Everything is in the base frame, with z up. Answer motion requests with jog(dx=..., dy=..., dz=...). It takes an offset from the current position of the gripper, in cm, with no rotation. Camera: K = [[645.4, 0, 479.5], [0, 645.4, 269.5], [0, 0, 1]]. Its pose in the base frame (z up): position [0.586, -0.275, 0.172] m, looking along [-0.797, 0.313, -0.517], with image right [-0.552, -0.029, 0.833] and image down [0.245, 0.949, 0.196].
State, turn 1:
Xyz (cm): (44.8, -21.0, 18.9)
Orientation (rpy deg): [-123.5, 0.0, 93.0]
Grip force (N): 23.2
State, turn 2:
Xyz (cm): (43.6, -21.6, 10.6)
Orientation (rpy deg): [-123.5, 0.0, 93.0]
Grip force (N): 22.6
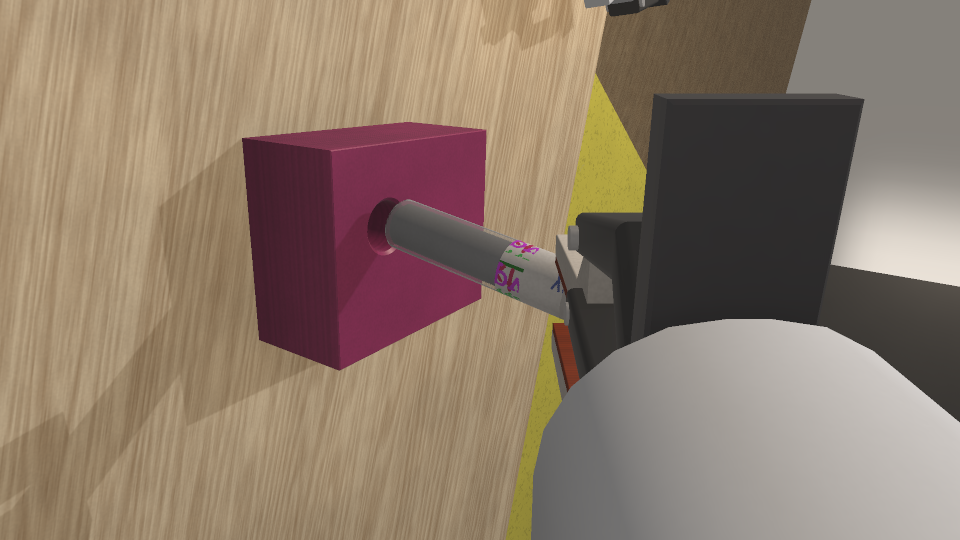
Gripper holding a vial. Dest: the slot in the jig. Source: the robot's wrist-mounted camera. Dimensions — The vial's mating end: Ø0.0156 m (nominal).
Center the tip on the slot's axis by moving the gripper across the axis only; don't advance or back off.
jog(dx=-0.2, dy=0.3, dz=0.0)

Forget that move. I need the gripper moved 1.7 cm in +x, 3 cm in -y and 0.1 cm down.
jog(dx=1.7, dy=-3.0, dz=-0.1)
